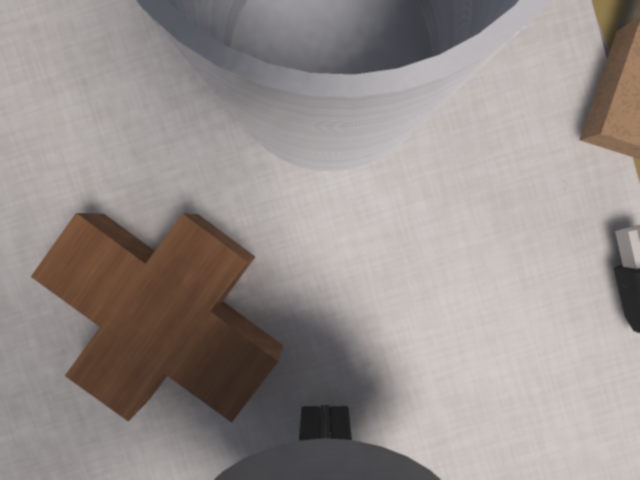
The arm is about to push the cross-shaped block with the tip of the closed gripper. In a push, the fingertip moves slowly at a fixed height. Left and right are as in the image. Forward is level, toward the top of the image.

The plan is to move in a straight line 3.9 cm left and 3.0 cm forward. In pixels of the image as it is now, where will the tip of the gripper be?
(227, 354)

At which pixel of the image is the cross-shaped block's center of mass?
(165, 313)

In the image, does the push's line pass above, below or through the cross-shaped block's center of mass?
Through it

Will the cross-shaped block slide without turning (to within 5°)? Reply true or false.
true
